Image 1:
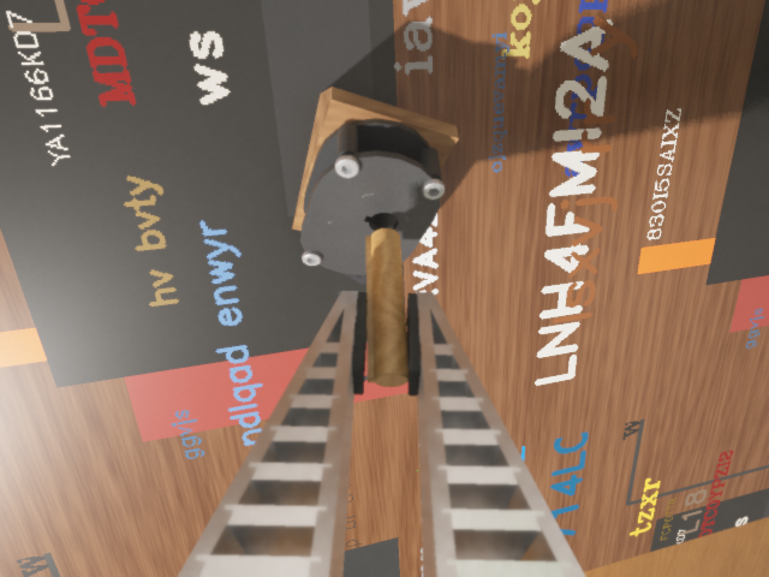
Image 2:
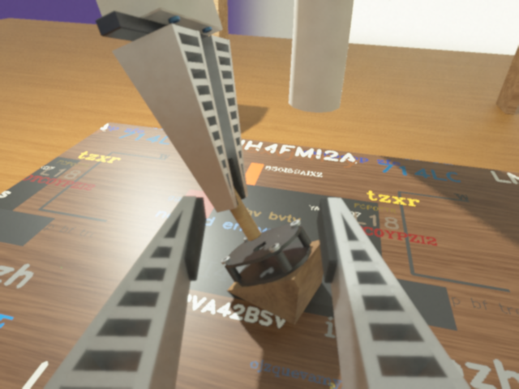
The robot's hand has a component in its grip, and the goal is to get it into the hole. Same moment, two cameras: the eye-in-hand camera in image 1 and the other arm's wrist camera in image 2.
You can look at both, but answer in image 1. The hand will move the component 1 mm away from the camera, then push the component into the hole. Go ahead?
No. Roll the component 20° clockwise, as seen from its rear end. Then make that move, and push it straight in.
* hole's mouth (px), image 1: (383, 222)
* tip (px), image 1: (385, 237)
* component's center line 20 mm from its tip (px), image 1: (388, 301)
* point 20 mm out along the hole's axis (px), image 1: (385, 283)
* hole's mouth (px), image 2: (259, 247)
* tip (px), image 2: (255, 237)
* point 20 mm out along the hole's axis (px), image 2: (239, 214)
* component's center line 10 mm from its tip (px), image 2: (245, 221)
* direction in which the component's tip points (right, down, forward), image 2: [0.51, 0.85, 0.17]
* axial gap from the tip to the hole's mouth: 6 mm
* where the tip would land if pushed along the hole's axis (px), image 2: (260, 246)
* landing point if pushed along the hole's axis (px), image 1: (384, 220)
